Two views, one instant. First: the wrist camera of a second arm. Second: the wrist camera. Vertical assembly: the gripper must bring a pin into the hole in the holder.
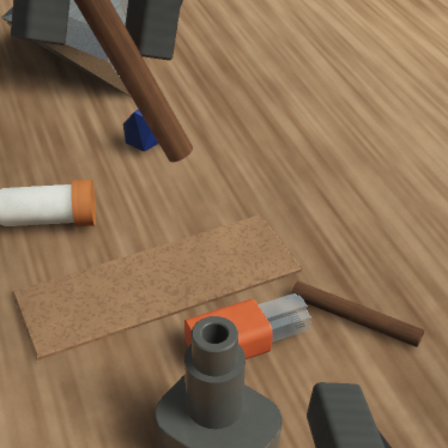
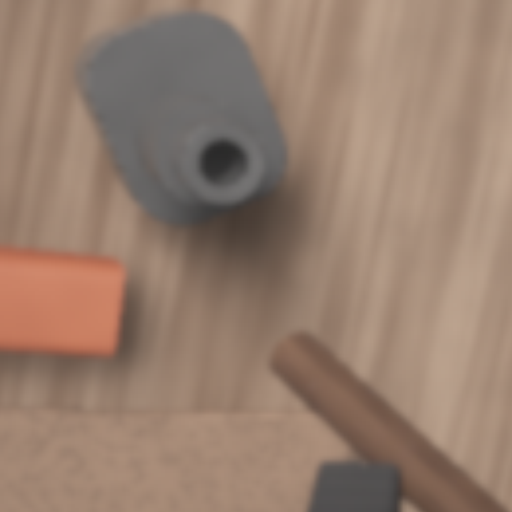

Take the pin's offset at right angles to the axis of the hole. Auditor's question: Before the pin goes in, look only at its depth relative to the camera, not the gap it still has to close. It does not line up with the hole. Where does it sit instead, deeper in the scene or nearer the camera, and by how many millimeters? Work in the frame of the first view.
Deeper in the scene, 15.2 mm
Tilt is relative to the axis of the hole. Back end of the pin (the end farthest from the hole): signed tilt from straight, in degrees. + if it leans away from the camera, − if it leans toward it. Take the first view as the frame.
7.2°
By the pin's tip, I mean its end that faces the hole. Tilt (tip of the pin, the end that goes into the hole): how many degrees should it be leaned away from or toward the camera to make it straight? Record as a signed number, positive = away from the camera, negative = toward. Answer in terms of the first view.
7.2°
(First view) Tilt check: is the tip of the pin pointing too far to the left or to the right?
right
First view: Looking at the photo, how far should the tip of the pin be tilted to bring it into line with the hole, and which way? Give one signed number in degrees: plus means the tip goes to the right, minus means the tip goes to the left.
-25.3°
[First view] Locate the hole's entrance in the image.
(214, 332)
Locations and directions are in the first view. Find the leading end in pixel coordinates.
(180, 153)
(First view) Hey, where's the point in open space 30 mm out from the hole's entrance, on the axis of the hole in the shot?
(214, 245)
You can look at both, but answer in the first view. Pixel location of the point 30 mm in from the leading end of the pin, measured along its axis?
(113, 37)
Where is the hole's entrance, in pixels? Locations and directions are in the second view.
(224, 164)
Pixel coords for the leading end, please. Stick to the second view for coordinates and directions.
(293, 354)
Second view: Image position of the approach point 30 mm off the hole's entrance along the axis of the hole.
(274, 193)
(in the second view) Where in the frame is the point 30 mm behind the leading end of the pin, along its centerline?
(451, 500)
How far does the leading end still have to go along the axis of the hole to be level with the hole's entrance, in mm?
44.5 mm
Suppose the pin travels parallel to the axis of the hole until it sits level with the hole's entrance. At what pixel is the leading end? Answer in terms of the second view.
(216, 278)
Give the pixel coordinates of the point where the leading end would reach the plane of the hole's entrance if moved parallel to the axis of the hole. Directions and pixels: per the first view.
(186, 290)
